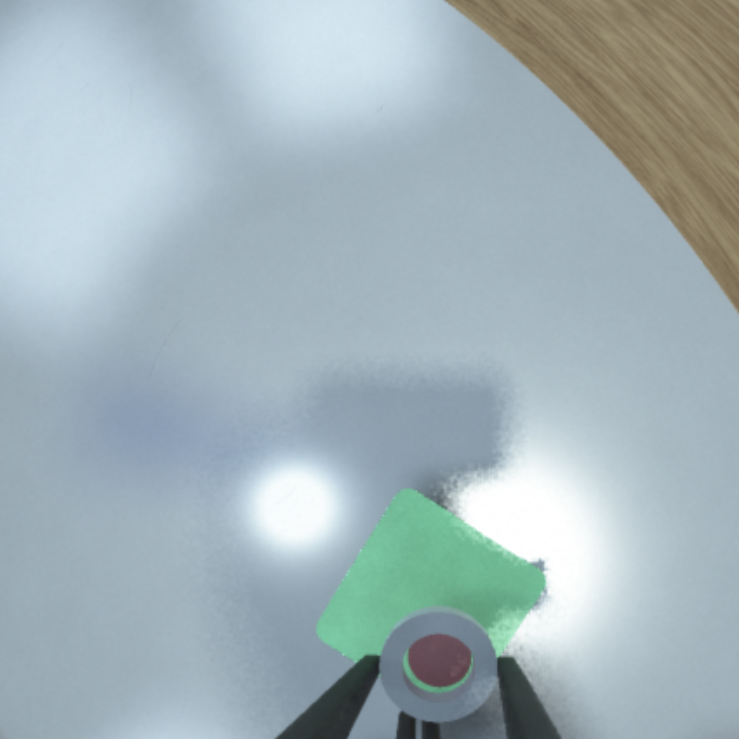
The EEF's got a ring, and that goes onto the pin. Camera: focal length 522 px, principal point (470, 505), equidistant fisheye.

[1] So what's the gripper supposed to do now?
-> Swing the ring's rear end 3° left, pivoting on its leading end. Move the ring 1.0 mm away from the camera. Then push it straight on.
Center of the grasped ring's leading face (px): (438, 660)
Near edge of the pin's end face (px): (443, 627)
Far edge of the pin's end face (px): (435, 687)
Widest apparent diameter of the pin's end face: 64 px
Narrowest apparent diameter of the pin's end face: 60 px
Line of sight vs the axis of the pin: 17°
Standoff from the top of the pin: 6.0 mm
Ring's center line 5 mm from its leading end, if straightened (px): (437, 665)
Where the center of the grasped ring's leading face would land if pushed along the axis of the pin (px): (439, 654)
